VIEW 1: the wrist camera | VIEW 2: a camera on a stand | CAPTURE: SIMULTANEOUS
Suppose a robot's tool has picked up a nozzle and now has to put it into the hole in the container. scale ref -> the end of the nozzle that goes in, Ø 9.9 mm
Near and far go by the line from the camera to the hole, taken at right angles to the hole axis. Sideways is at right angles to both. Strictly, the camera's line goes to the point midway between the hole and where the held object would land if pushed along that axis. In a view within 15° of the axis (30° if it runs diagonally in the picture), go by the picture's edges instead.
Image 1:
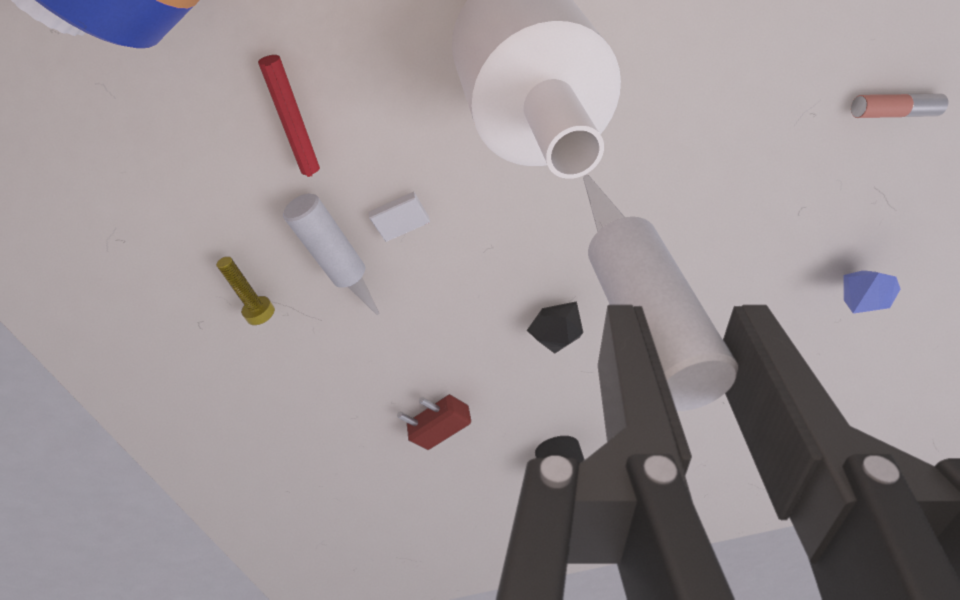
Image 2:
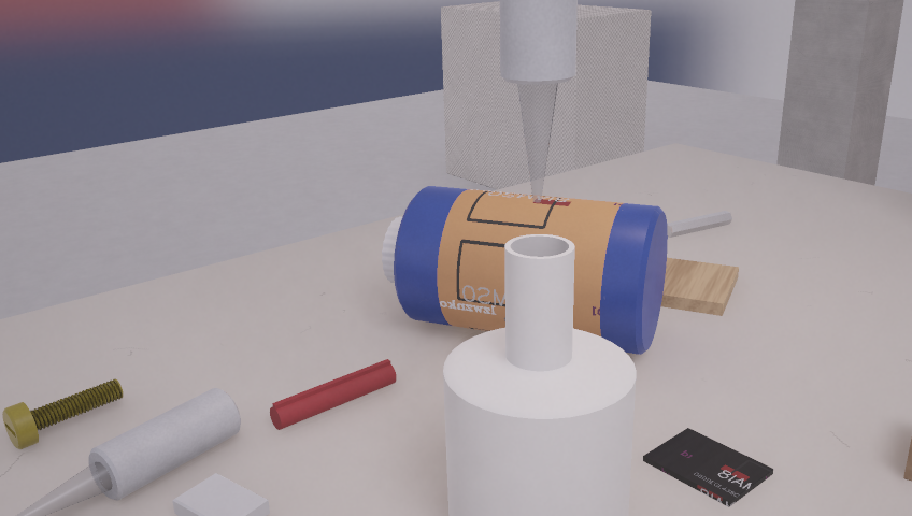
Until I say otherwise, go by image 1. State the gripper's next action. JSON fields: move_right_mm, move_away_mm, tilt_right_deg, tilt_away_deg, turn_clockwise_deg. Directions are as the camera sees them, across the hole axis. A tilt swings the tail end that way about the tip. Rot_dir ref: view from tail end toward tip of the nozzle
{"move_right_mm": 0.5, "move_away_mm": -0.8, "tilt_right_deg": 0, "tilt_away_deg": 0, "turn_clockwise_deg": 0}
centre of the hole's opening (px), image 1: [575, 153]
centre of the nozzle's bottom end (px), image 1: [586, 177]
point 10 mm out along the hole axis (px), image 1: [584, 170]
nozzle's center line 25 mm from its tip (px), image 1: [614, 230]
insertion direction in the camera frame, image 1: [-0.17, -0.69, 0.71]
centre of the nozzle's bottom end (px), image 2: [537, 201]
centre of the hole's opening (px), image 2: [539, 246]
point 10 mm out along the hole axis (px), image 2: [539, 209]
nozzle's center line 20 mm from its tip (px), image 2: [537, 122]
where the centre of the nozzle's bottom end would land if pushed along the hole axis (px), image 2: [536, 246]
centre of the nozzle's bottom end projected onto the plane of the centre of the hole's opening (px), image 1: [574, 155]
